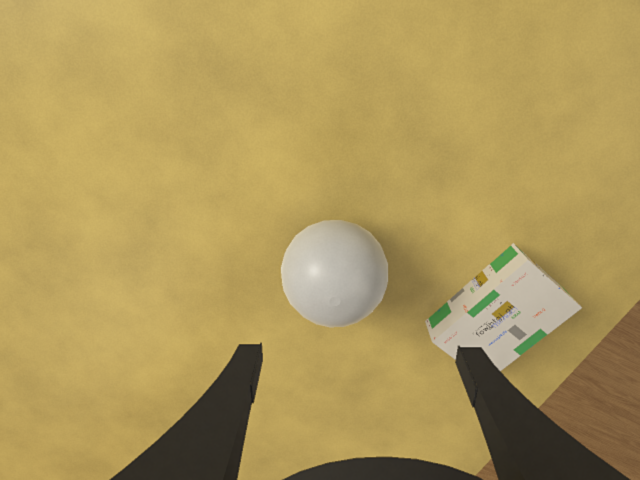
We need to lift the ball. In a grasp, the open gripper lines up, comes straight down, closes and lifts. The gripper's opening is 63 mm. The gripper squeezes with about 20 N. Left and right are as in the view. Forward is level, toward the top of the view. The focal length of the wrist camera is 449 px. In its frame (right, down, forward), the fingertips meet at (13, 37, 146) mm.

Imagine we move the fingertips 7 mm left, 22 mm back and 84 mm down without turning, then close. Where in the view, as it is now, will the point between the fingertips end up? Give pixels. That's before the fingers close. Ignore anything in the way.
(335, 282)

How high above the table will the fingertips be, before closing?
35 mm

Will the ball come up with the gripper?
Yes.
